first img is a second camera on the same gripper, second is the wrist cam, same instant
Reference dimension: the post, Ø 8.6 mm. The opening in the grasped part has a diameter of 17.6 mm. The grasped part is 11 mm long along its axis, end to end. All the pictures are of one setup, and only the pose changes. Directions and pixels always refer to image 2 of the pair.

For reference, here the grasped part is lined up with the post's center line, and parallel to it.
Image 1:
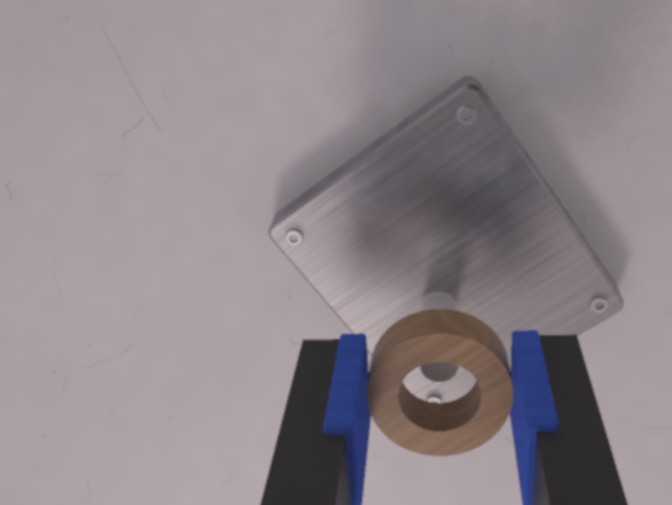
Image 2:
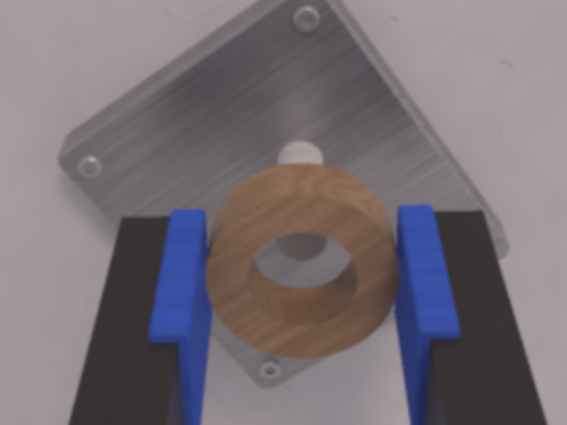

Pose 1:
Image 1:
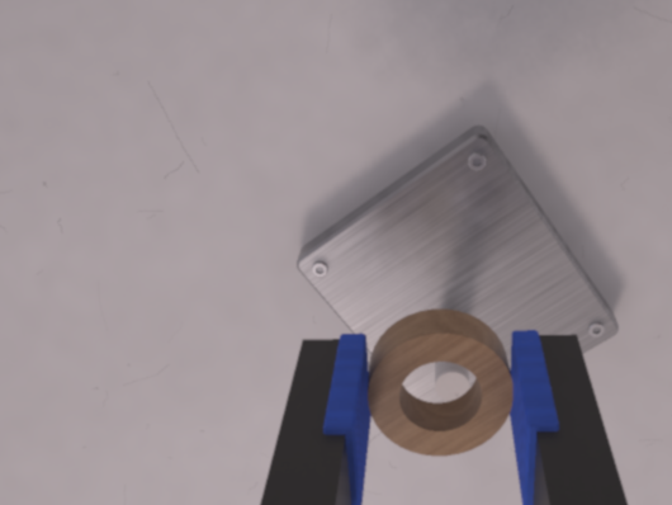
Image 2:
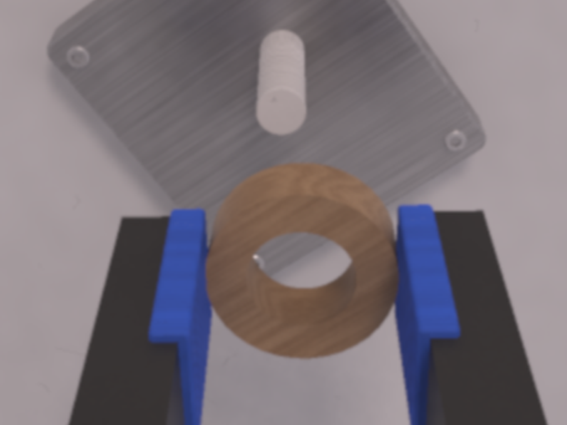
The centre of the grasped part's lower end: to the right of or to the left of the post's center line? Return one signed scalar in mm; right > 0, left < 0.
3.7
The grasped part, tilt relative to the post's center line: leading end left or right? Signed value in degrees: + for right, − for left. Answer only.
2.1
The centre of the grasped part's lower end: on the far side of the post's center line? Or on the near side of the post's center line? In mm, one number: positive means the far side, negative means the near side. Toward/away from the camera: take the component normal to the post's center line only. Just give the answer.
16.0

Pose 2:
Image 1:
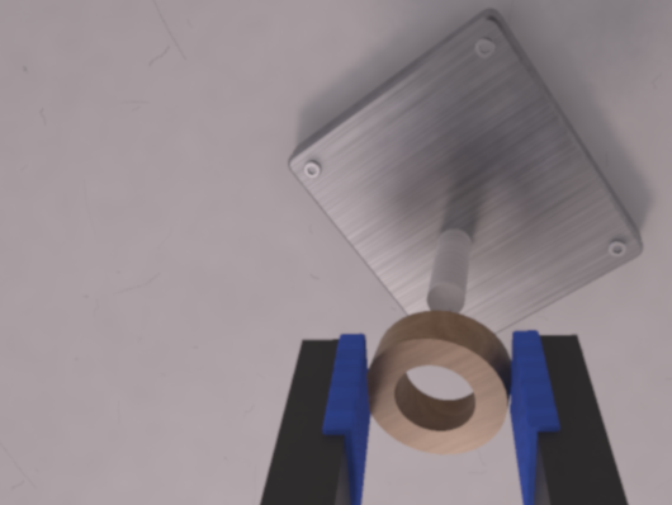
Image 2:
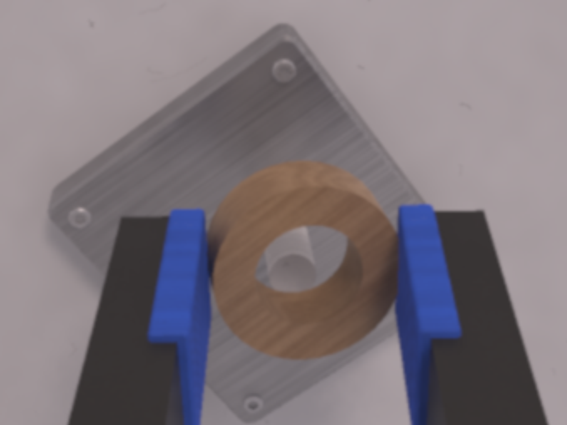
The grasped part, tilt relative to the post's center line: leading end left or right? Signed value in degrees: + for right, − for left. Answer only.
-5.7
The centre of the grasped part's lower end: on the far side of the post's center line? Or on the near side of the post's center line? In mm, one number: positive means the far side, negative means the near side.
-11.5

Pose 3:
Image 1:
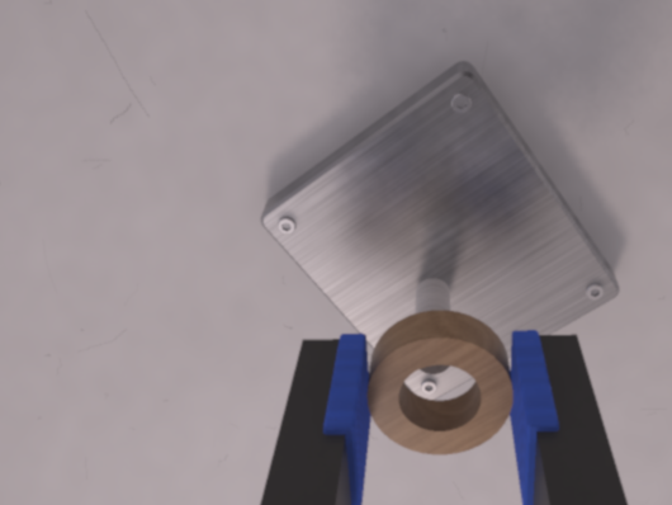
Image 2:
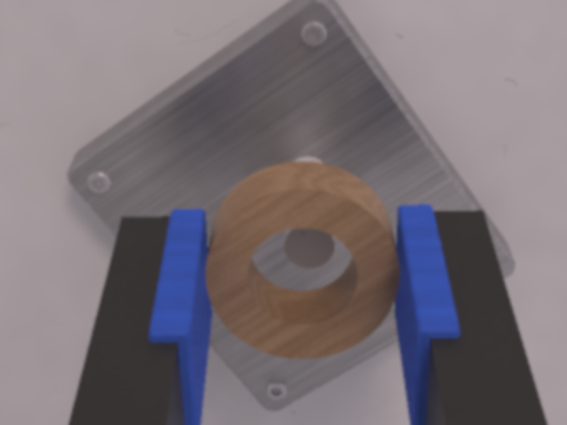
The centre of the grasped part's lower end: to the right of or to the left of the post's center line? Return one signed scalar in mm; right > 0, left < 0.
-1.3
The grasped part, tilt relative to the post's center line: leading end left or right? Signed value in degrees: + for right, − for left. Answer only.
0.0
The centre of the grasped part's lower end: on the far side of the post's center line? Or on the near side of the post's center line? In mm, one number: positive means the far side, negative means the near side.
-1.3

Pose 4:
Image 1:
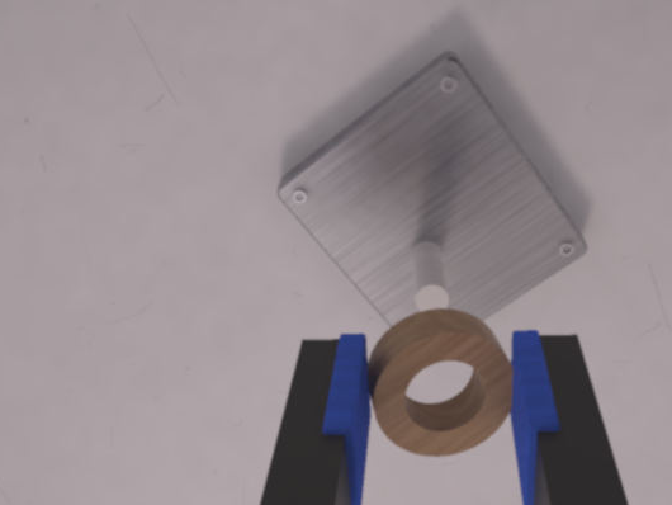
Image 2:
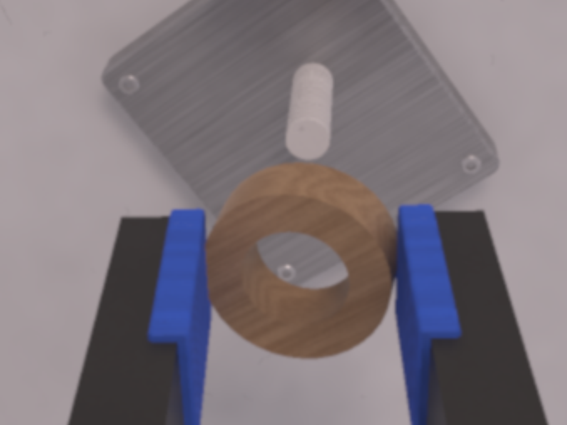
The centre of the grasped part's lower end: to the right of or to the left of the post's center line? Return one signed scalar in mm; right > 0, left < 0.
1.5
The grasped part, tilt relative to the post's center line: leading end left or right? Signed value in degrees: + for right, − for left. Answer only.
8.4
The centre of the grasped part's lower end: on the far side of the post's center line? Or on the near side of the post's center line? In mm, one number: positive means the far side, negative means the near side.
1.3
